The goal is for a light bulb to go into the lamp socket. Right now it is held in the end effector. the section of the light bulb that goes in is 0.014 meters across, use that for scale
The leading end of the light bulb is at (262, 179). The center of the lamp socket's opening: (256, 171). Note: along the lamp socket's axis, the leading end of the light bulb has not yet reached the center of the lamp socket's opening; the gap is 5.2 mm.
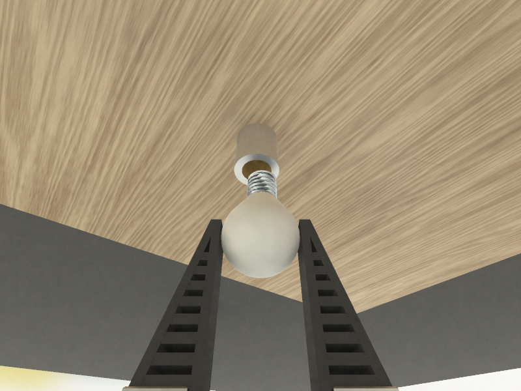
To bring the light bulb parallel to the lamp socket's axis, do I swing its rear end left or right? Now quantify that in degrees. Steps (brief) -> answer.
Leading end at (262, 179)
30 mm back along its center line: (260, 232)
If it were straight, that would be at (262, 231)
The difference has a component of 1.8 px left
At about 2.44 px/mm, that's 1.8 / 2.44 = 0.7 mm
Its rear end leans asin(0.7 / 30) = 1° that way, so its leading end points right
Final answer: right, 1°
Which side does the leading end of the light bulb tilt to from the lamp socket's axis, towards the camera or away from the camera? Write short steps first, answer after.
Leading end at (262, 179)
30 mm back along its center line: (260, 232)
If it were straight, that would be at (262, 231)
The difference has a component of 1.3 px away from the camera
At about 1.41 px/mm, that's 1.3 / 1.41 = 0.9 mm
Its rear end leans asin(0.9 / 30) = 2° that way, so its leading end points towards the camera
Final answer: towards
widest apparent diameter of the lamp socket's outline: 30 px
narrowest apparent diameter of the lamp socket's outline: 22 px
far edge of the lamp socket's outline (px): (256, 181)
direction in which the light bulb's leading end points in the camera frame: [0.02, -0.76, 0.65]
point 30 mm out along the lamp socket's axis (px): (256, 220)
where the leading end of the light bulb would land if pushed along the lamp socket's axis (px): (262, 172)
